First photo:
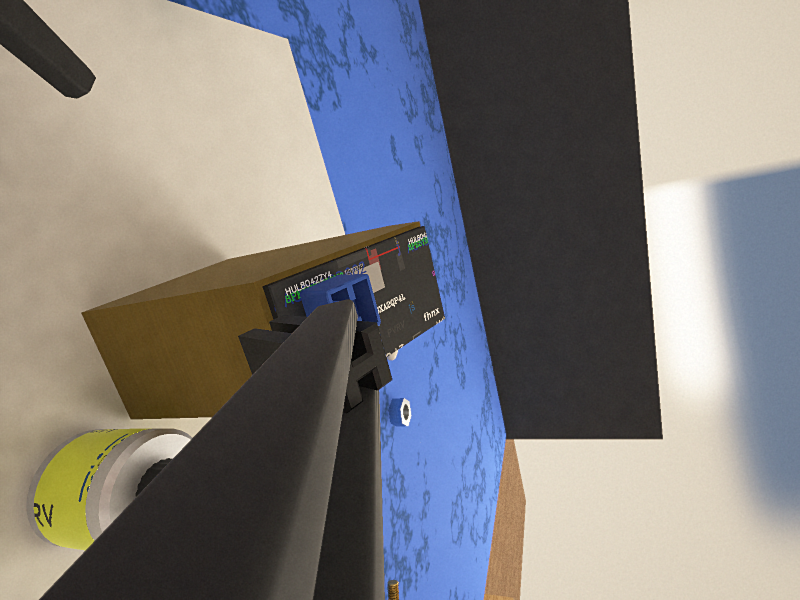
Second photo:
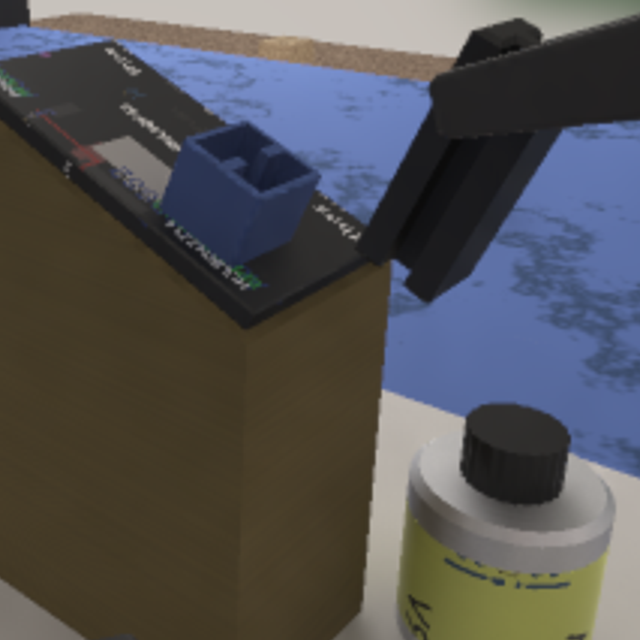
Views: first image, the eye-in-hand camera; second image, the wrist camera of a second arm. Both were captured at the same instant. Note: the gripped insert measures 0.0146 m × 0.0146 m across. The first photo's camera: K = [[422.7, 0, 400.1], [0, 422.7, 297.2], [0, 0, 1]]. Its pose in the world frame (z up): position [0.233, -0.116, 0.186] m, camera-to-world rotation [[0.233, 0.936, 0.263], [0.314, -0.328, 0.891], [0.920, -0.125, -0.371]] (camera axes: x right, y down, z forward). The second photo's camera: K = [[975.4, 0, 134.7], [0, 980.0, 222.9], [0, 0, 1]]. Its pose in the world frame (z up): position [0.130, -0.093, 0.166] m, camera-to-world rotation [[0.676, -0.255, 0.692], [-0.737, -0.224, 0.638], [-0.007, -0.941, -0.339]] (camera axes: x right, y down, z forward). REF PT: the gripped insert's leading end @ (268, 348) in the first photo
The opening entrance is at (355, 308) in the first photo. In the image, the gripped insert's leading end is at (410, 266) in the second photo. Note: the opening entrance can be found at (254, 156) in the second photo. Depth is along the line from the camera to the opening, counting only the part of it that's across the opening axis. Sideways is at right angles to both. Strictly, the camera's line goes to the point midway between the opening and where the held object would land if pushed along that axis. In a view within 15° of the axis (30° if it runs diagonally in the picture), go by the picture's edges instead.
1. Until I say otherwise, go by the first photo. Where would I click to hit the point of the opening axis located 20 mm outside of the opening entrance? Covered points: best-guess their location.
(397, 311)
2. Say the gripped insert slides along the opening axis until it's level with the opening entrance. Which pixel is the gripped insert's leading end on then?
(264, 347)
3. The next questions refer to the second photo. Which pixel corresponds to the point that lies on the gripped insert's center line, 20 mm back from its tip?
(468, 167)
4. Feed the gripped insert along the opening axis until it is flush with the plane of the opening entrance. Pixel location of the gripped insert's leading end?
(404, 277)
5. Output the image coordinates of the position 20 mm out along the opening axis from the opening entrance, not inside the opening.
(295, 61)
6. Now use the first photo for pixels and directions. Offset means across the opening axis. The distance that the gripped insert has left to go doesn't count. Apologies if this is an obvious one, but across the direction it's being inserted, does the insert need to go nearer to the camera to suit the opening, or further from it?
further
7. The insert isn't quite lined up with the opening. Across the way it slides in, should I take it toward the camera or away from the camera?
away
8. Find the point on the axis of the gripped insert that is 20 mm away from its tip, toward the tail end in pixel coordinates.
(308, 356)
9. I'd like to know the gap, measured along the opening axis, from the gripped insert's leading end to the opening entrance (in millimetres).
2
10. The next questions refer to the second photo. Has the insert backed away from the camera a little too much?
No
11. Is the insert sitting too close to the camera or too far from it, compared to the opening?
Too close
